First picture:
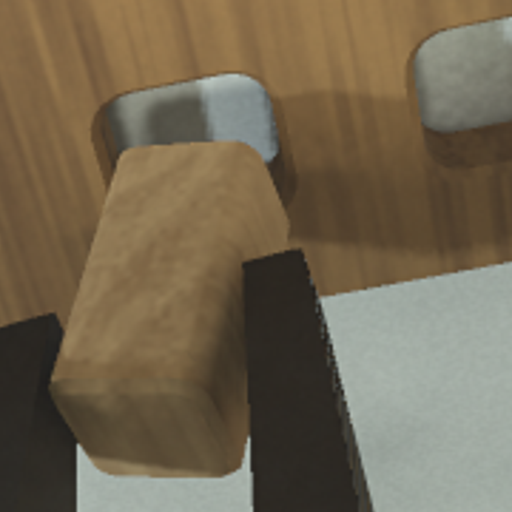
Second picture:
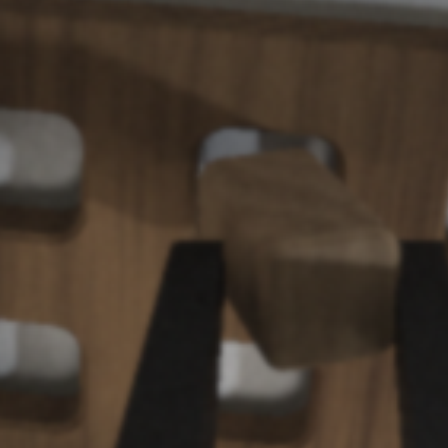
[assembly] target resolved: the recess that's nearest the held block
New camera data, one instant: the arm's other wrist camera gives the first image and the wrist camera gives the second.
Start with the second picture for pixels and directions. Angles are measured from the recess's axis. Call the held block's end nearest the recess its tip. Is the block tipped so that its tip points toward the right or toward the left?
Its tip points toward the left.

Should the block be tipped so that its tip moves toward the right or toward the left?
Its tip should move toward the right.

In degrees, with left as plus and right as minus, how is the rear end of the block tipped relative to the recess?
-17°

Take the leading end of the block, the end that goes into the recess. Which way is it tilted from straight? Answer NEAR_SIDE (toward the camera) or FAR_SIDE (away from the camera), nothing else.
FAR_SIDE

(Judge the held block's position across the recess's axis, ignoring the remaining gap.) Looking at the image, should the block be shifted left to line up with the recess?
No

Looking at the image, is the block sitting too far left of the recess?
Yes

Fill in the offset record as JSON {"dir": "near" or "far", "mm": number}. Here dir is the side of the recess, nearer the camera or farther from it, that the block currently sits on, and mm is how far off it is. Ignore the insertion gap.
{"dir": "near", "mm": 1}

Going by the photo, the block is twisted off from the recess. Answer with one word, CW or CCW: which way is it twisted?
CCW

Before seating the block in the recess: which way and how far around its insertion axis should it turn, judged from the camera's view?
clockwise 5°
